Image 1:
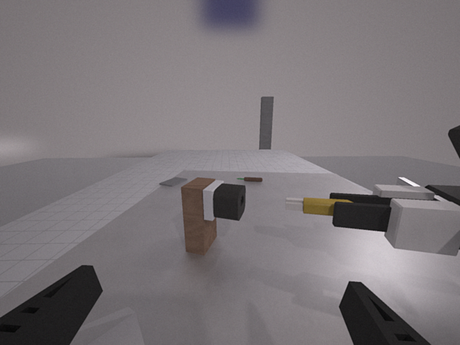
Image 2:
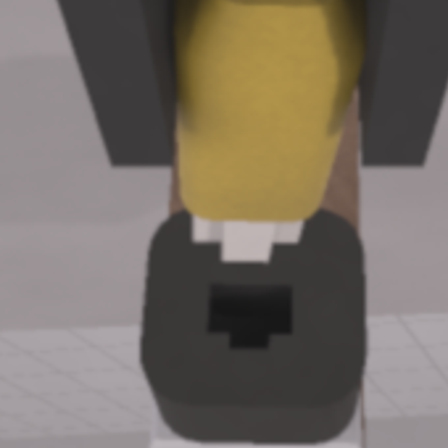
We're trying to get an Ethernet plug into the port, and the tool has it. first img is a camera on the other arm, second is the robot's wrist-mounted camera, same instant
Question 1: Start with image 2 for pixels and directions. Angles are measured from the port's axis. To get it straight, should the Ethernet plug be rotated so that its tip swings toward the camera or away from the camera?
Toward the camera

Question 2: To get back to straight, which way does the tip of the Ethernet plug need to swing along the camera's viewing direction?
Toward the camera

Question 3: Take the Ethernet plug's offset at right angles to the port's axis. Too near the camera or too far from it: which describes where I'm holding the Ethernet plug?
Too near the camera.

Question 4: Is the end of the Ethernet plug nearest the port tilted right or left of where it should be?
left

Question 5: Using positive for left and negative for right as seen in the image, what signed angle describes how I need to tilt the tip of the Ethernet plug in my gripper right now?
-4°

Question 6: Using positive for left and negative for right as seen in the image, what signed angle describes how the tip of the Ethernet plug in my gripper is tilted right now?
4°
